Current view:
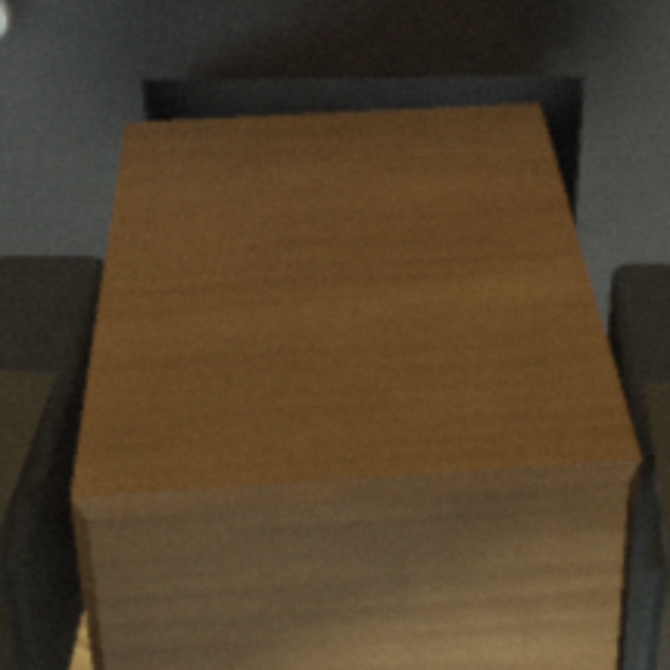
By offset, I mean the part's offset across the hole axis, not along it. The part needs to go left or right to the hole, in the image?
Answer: Right
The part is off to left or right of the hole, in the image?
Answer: Left
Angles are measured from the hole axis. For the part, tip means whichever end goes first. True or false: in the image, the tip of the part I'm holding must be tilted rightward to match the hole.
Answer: True
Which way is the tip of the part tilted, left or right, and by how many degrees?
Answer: Left, 3 degrees
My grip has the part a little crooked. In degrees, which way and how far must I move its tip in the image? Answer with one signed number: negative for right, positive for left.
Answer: -3°
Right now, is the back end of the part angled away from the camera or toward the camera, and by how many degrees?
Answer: Toward the camera, 2 degrees
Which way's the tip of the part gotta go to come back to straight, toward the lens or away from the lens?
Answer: Toward
